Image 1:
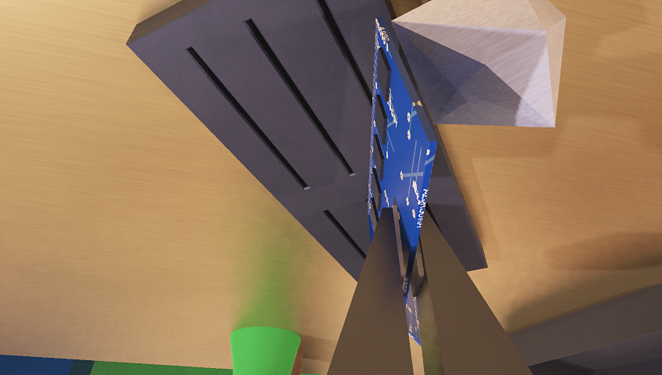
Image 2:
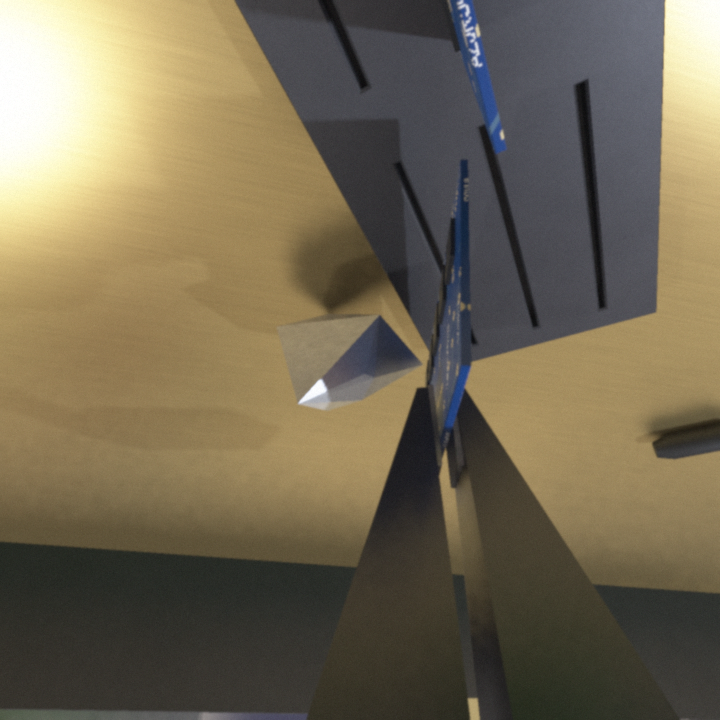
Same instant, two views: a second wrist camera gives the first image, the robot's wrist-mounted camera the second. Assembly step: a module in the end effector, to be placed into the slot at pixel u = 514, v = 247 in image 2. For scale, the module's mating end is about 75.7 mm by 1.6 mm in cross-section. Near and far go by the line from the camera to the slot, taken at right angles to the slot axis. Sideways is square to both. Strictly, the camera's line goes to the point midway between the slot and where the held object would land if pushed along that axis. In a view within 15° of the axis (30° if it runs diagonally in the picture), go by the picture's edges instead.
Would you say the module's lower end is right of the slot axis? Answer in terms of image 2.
No

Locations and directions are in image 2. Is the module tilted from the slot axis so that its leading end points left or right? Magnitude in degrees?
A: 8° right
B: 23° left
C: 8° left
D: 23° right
A

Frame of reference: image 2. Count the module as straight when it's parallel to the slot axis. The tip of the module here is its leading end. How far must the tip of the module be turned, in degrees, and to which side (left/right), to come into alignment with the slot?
8 degrees, left

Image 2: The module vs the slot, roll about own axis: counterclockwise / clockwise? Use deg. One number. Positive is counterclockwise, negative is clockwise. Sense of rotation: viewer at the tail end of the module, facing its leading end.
-24

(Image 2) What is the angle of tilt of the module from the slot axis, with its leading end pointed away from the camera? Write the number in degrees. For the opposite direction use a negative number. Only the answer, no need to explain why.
-4

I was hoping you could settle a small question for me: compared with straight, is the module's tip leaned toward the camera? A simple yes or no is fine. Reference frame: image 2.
Yes
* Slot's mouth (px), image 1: (309, 112)
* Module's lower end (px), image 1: (373, 129)
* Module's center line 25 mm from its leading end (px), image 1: (388, 183)
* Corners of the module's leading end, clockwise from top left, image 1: (375, 22), (381, 22), (371, 203), (367, 203)
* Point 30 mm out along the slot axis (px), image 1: (306, 178)
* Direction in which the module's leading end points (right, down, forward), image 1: [-0.11, -0.71, 0.70]
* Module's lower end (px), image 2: (443, 281)
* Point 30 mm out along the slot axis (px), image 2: (538, 322)
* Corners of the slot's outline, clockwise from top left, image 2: (480, 133), (488, 130), (538, 325), (532, 326)
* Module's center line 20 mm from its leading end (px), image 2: (442, 339)
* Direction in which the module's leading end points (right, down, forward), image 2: [0.11, -0.84, 0.54]
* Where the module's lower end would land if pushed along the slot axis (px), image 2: (439, 254)
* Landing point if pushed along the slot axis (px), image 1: (371, 106)
